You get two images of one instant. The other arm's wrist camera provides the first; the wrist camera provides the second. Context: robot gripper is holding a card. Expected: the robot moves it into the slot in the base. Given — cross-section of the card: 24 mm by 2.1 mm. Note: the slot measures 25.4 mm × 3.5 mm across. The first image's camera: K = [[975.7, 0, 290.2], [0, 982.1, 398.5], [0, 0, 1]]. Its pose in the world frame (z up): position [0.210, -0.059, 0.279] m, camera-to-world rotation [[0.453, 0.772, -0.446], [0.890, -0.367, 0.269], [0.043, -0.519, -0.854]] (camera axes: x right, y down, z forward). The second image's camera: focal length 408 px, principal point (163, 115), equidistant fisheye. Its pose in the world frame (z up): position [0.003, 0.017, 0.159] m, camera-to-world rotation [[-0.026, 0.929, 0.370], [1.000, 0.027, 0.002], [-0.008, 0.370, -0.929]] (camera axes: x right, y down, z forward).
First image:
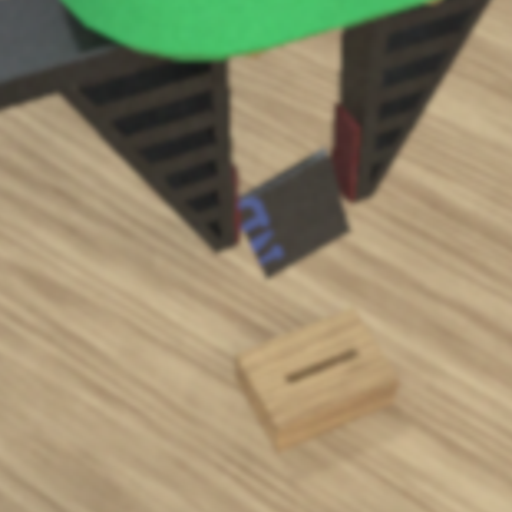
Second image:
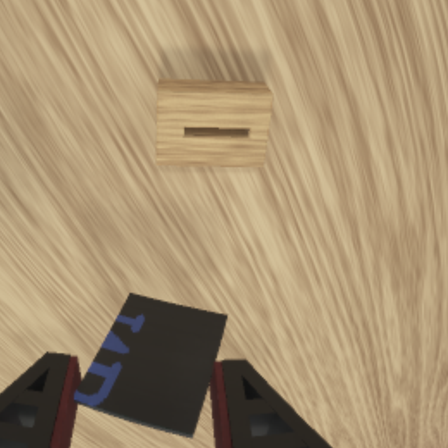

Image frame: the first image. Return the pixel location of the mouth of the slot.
(321, 365)
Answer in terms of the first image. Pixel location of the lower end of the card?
(307, 253)
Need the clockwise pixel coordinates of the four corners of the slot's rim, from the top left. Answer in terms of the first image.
(284, 375), (353, 346), (358, 355), (289, 383)
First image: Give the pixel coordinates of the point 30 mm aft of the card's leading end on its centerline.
(280, 182)
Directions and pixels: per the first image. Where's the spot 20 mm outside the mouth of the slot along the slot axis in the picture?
(326, 328)
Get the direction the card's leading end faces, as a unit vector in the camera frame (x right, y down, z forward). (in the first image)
[0.21, 0.38, 0.90]
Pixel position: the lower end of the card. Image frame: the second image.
(178, 306)
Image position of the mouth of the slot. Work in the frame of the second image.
(217, 132)
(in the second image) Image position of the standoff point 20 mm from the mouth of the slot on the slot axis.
(223, 156)
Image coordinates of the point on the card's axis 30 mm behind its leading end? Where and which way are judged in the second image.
(134, 412)
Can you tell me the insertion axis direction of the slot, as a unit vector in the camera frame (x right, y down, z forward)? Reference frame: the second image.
[0.01, -0.37, 0.93]
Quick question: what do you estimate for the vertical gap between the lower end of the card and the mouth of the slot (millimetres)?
76.3 mm
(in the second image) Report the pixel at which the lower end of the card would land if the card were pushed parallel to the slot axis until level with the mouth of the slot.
(173, 158)
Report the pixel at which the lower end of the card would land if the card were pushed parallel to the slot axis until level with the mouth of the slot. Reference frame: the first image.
(293, 411)
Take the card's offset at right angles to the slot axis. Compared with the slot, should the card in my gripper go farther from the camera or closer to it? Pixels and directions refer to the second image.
It should go closer to the camera.
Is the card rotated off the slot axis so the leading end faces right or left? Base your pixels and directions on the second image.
right
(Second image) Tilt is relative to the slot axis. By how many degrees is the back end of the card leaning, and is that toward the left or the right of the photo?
17°, toward the left.
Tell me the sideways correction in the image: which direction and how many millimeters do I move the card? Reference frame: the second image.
Right, 18.2 mm
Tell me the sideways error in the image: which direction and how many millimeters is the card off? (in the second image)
Left, 18.2 mm
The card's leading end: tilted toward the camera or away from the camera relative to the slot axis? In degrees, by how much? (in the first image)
away, 10°
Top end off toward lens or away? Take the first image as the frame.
toward
